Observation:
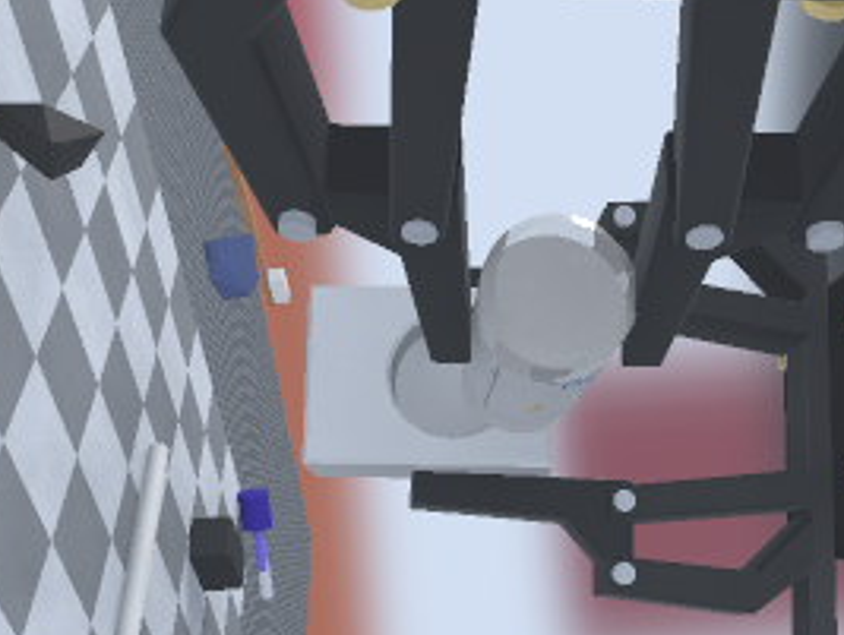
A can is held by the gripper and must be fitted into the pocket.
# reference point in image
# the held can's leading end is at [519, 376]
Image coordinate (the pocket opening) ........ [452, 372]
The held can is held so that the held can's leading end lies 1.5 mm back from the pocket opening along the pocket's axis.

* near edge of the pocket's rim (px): [457, 434]
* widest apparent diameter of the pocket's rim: 126 px
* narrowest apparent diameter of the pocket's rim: 121 px
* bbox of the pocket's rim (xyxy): [390, 312, 515, 433]
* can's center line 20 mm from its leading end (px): [533, 346]
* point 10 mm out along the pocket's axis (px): [450, 357]
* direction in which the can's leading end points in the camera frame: [-0.11, 0.12, 0.99]
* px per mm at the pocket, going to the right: 5.0
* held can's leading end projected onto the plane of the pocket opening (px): [519, 378]

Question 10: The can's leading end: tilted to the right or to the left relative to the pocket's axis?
left

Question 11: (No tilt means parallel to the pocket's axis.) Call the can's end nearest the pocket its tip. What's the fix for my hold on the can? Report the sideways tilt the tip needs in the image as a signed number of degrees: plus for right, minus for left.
6°

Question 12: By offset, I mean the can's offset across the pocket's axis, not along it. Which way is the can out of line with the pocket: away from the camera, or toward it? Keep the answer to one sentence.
It is out of line toward the camera.

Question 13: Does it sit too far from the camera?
No.

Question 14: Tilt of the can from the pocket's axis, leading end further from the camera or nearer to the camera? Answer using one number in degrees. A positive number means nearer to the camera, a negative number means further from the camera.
-1

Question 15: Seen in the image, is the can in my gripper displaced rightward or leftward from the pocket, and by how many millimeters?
Rightward, 13.1 mm

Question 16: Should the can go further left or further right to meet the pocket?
left
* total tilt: 7°
